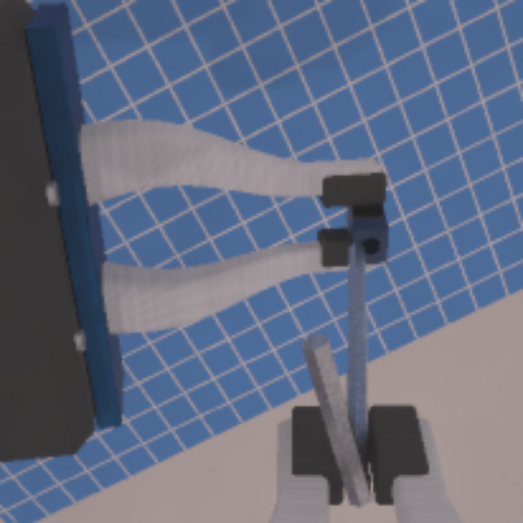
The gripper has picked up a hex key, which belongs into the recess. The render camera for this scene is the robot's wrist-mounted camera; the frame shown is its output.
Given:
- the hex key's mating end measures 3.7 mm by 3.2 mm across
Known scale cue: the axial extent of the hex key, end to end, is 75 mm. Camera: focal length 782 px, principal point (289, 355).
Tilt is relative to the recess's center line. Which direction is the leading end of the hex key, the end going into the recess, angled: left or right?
right

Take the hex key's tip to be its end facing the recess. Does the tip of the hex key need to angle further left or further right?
Further left

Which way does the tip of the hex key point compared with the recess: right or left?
Right

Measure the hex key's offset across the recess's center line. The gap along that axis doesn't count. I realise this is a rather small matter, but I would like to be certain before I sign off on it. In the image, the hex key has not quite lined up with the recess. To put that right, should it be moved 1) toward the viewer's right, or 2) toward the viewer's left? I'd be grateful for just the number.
1

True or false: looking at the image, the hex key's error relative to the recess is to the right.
False

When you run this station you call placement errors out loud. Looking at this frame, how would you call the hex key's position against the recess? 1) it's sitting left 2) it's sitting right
1
